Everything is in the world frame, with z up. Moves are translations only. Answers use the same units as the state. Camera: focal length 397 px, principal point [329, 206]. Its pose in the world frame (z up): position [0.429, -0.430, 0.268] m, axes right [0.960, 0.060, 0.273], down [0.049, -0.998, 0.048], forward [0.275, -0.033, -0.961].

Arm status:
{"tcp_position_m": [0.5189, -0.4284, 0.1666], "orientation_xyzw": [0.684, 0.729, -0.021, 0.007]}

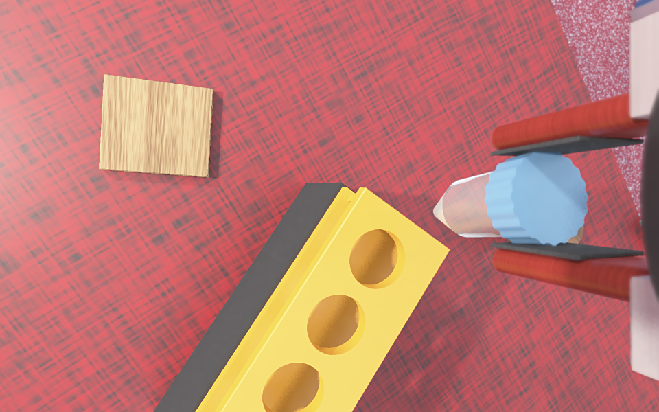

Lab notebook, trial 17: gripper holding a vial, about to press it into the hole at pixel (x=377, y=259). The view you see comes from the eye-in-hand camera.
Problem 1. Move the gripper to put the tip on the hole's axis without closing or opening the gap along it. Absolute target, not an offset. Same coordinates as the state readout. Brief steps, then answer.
Now at [0.5189, -0.4284, 0.1666]
Move by [-0.0221, -0.0215, 0.0000]
x: 0.5189 - 0.0221 = 0.4968
y: -0.4284 - 0.0215 = -0.4499
z: 0.1666 + 0.0000 = 0.1666
Final answer: [0.4968, -0.4499, 0.1666]
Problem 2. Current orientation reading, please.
[0.684, 0.729, -0.021, 0.007]
